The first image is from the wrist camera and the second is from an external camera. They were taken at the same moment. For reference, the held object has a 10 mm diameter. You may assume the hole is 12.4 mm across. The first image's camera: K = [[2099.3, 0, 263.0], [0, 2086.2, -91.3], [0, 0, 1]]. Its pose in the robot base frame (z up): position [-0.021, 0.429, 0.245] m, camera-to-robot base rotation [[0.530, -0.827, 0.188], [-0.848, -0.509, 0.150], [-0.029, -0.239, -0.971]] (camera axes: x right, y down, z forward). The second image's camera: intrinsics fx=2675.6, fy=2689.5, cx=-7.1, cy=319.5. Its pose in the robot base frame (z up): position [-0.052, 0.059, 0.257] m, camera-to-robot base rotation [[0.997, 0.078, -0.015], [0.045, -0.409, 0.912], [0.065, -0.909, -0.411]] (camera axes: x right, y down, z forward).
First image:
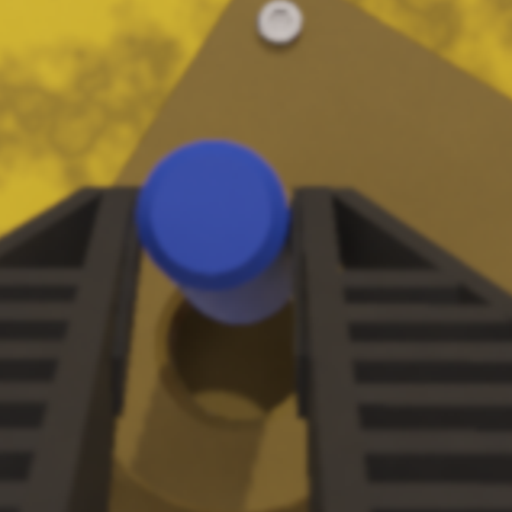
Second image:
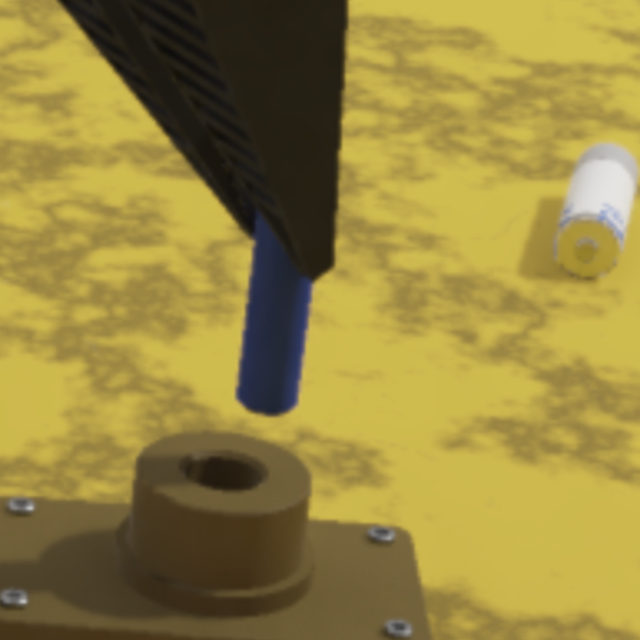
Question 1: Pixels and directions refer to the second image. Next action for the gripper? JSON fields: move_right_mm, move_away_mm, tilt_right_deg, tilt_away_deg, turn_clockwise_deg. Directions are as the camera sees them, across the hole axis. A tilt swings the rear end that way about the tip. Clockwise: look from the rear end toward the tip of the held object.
{"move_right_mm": -5.4, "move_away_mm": -3.3, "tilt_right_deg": 0, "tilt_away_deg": -1, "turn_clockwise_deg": 0}
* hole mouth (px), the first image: (237, 345)
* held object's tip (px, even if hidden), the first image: (240, 261)
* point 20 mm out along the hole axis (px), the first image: (226, 335)
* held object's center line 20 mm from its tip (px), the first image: (224, 235)
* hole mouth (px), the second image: (223, 470)
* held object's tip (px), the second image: (265, 405)
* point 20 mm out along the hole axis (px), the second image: (236, 355)
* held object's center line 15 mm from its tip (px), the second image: (276, 318)
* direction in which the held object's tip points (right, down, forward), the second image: [-0.07, 0.92, 0.39]
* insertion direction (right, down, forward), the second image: [-0.07, 0.91, 0.41]
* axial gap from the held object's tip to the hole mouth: 10.4 mm
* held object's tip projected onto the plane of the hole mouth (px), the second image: (258, 464)
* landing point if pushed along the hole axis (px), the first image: (244, 270)
